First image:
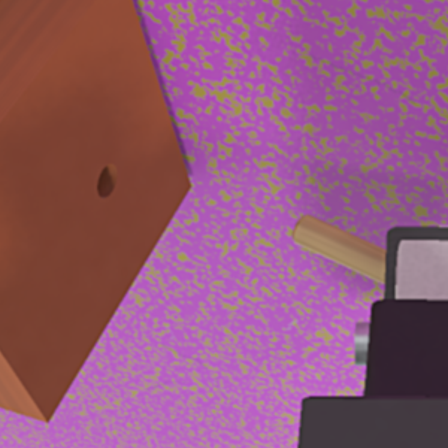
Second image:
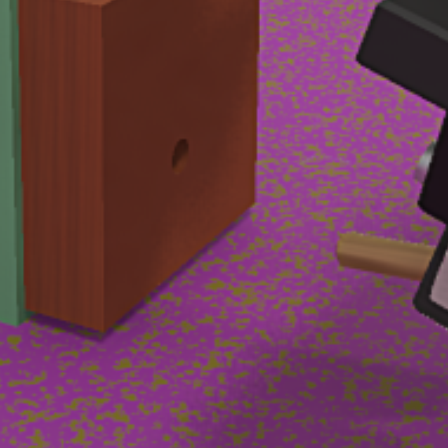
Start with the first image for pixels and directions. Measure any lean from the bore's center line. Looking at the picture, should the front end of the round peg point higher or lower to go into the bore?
lower

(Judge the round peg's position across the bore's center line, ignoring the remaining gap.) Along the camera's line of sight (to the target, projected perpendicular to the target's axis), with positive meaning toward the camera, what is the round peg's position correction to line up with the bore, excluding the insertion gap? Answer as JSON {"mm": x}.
{"mm": 7.4}
